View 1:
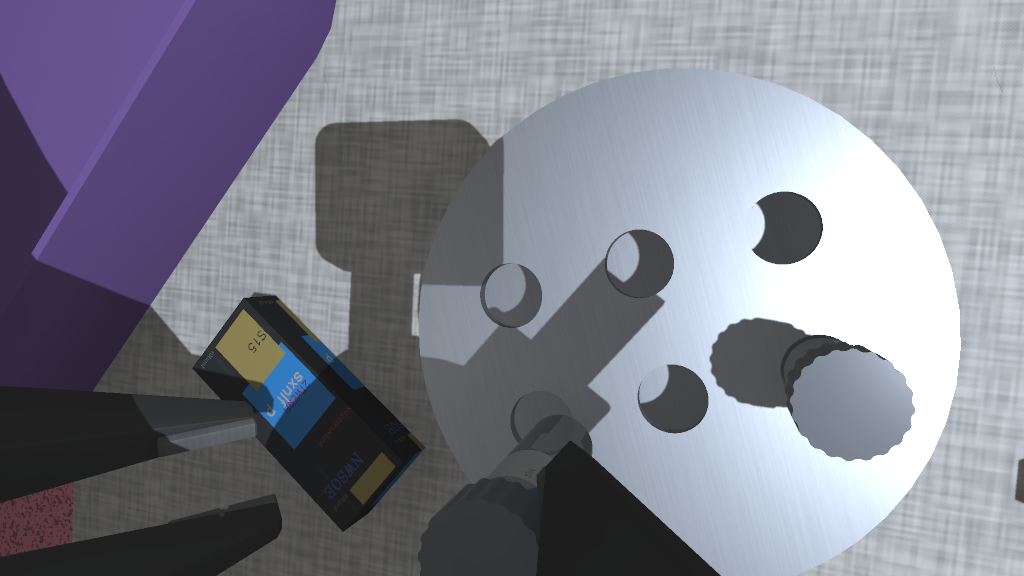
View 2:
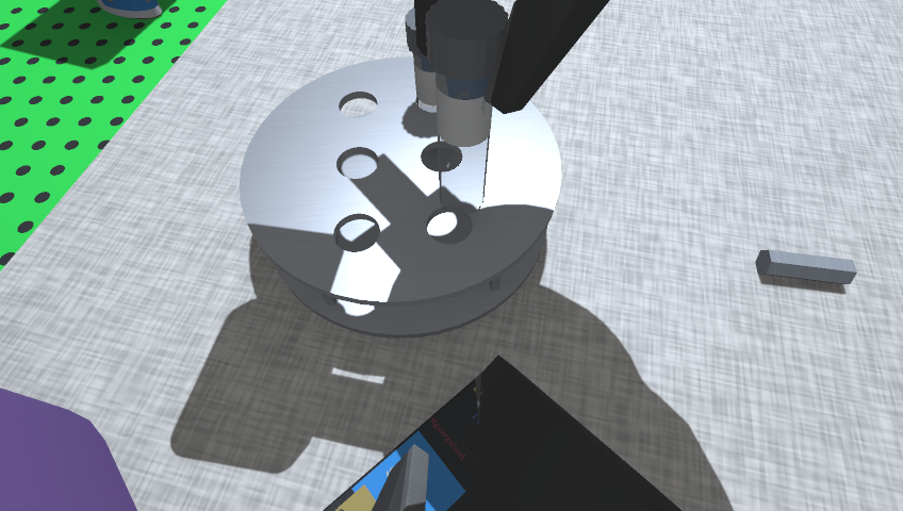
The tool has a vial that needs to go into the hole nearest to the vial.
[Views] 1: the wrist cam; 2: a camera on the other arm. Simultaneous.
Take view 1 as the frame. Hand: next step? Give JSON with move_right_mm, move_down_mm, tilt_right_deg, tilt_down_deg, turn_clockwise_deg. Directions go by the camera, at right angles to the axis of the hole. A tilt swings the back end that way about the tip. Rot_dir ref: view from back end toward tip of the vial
{"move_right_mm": -6.0, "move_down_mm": -3.2, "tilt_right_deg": -2, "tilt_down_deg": 0, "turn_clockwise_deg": 0}

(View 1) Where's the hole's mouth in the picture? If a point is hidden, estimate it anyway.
[541, 423]

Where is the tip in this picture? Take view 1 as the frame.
[560, 445]

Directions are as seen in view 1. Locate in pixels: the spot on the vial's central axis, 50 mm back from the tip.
[501, 533]

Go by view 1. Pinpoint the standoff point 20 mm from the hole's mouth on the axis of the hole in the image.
[517, 445]

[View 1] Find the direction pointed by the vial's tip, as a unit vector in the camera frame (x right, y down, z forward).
[0.25, -0.03, 0.97]

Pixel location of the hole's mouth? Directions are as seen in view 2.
[449, 224]

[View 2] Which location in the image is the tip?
[461, 199]

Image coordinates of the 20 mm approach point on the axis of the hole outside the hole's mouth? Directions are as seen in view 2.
[448, 186]

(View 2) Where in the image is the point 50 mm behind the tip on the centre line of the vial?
[465, 62]

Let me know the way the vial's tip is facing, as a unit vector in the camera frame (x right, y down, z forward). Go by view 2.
[0.00, 0.55, 0.84]

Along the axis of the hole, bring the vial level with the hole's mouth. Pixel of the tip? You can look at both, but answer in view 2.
[461, 211]

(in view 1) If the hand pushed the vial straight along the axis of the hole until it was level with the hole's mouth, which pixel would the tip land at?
[566, 438]
